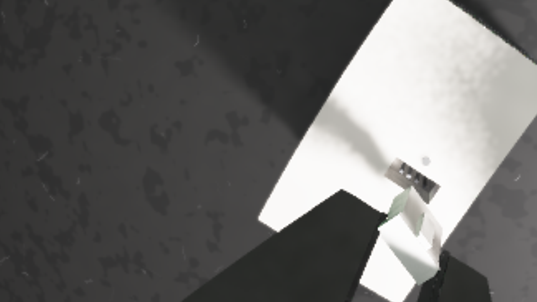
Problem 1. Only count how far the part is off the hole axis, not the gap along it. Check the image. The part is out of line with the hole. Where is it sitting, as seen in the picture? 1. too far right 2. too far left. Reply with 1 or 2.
1

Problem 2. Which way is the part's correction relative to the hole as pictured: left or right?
Left

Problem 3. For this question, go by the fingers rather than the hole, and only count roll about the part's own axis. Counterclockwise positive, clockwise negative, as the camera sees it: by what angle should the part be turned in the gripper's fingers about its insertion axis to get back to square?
22°

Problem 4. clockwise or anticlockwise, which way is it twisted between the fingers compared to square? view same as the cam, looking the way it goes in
clockwise

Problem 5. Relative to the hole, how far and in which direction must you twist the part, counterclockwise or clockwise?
Twist it 22° counterclockwise.

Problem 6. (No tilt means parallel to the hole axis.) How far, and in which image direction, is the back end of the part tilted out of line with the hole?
3° to the left

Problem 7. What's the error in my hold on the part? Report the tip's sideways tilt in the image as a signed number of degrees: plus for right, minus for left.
3°

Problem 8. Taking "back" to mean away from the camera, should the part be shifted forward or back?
forward

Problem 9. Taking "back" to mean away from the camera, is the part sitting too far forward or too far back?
too far back

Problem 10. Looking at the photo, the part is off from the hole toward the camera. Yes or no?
No
